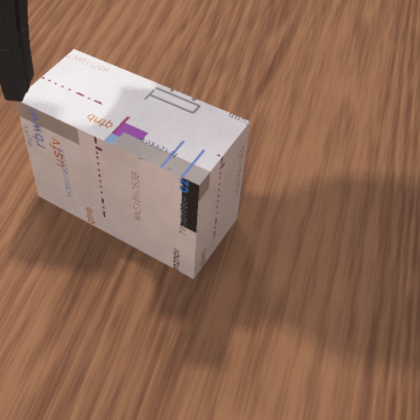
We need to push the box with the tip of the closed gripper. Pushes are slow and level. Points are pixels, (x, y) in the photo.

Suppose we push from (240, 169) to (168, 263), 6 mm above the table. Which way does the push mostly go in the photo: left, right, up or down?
down

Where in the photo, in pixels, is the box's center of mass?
(133, 162)

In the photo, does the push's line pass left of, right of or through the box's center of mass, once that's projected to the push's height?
Right of it

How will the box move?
It slides, and turns clockwise by about 55° (seen from above).
